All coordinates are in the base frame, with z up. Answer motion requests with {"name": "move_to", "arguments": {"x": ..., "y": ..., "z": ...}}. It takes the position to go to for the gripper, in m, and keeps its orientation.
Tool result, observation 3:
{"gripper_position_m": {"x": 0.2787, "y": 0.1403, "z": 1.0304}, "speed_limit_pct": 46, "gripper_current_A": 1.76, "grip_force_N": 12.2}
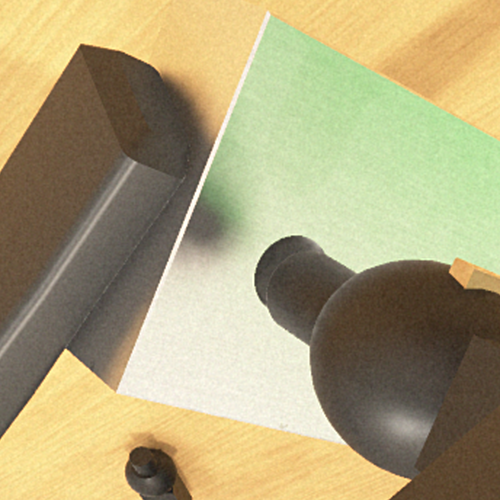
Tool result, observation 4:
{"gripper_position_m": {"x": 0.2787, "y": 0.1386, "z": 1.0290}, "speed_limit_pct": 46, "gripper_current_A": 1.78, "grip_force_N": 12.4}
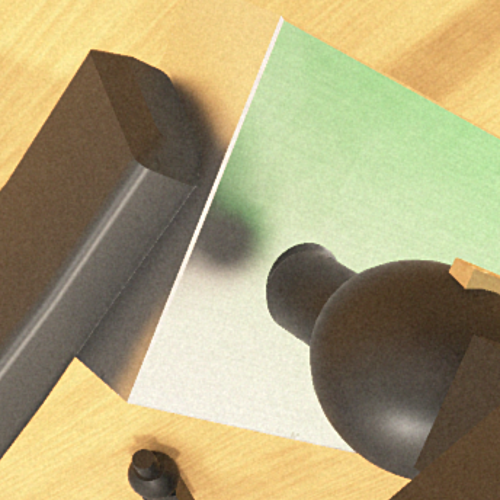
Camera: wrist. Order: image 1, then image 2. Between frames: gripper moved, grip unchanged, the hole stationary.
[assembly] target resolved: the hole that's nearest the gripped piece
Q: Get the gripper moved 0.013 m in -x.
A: {"name": "move_to", "arguments": {"x": 0.2657, "y": 0.1386, "z": 1.0290}}
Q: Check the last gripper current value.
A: 1.78 A
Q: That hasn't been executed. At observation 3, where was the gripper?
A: {"x": 0.2787, "y": 0.1403, "z": 1.0304}
